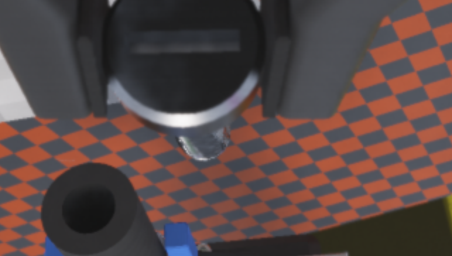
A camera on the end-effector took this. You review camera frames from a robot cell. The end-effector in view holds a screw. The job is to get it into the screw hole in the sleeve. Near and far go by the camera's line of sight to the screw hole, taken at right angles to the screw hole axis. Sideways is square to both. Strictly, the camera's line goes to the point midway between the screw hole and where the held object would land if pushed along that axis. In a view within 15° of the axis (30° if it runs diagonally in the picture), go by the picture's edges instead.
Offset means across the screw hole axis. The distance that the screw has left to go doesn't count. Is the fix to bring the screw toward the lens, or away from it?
Toward the lens, 1 mm.
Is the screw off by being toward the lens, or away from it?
Away from the lens, 1 mm.
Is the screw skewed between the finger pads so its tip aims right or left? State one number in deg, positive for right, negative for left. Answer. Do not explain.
3.3
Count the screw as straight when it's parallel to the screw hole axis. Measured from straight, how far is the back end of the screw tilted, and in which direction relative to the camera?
16.4°, toward the camera
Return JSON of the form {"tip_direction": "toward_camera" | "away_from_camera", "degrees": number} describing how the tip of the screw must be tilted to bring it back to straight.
{"tip_direction": "toward_camera", "degrees": 16.4}
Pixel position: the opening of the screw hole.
(88, 207)
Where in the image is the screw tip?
(203, 134)
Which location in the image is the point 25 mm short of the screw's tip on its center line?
(198, 111)
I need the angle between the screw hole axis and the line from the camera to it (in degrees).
25.5
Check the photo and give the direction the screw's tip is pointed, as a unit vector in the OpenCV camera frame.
[0.06, 0.20, 0.98]
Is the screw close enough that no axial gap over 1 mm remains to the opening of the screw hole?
no
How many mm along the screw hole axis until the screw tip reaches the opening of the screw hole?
7 mm
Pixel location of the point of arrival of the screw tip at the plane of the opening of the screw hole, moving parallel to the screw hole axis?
(207, 148)
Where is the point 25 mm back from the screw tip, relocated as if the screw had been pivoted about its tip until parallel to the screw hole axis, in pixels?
(188, 77)
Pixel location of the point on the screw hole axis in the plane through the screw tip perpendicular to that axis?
(80, 195)
